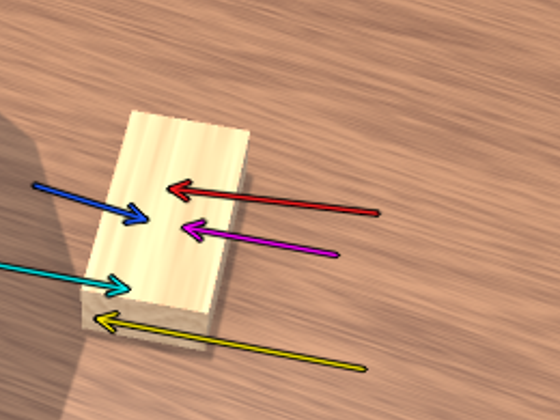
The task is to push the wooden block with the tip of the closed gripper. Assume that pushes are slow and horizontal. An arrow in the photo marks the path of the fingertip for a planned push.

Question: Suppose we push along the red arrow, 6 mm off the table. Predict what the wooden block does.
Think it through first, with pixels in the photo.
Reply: The push goes from [377, 213] to [170, 188].
In the photo, it goes mostly left.
The center of mass is at [167, 227]. Projected to the push's height, it's at [167, 232].
The push's line passes above the center of mass.
Pushing left, above the center of mass, turns it counterclockwise.
Answer: It slides, and turns counterclockwise by about 35° (seen from above).
